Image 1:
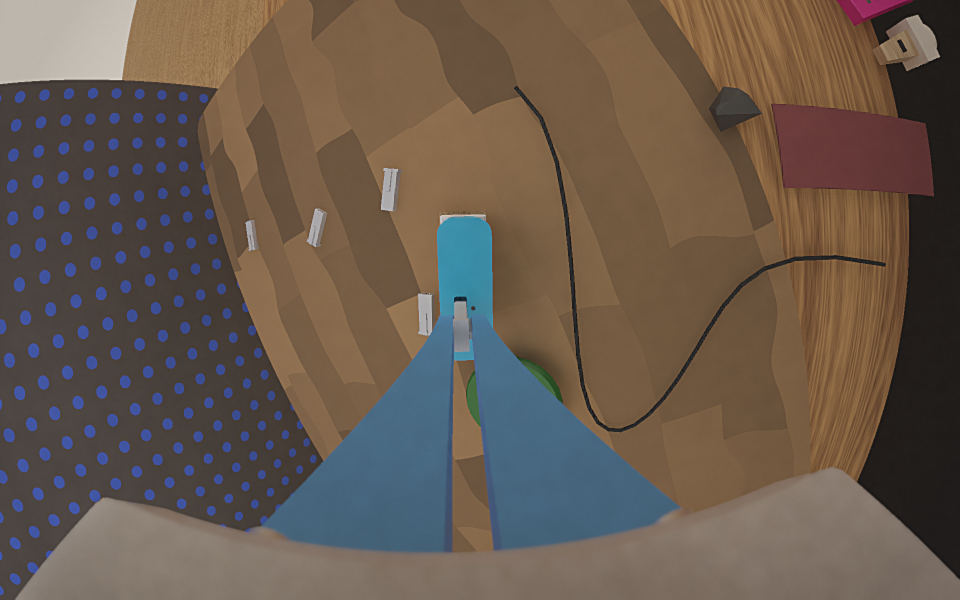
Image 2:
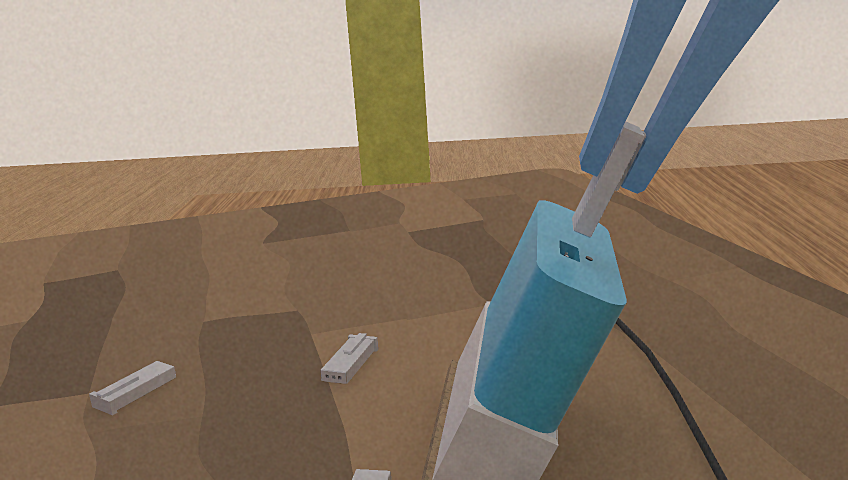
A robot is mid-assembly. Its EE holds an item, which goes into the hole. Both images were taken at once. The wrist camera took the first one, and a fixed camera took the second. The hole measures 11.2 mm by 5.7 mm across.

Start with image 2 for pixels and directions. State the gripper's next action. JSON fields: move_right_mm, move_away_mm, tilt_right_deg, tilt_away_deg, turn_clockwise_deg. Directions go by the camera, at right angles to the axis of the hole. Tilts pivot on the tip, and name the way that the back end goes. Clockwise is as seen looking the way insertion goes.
{"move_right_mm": 0.0, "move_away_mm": 0.0, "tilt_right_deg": 0, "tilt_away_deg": 0, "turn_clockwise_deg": 0}
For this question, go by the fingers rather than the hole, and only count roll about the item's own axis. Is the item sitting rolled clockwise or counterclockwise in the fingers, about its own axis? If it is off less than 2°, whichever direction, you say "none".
none
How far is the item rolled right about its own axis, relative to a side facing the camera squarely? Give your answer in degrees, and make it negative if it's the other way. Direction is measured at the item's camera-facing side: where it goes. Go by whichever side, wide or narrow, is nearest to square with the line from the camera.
10
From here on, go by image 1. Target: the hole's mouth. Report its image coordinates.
(460, 308)
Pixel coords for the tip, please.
(460, 313)
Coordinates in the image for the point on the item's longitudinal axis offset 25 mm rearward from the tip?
(461, 332)
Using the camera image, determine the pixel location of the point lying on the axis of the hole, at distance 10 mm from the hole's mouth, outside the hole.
(460, 315)
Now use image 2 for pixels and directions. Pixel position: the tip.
(580, 228)
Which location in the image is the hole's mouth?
(569, 250)
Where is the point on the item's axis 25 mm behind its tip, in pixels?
(624, 142)
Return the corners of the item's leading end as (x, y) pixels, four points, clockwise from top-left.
(571, 218), (588, 225), (590, 238), (572, 230)
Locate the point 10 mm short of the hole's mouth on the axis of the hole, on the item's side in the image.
(585, 218)
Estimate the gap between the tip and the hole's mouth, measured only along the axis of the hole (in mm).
7.0 mm
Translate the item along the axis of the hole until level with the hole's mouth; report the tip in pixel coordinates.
(569, 250)
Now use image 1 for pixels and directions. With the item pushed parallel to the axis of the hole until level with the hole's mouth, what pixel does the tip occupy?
(460, 308)
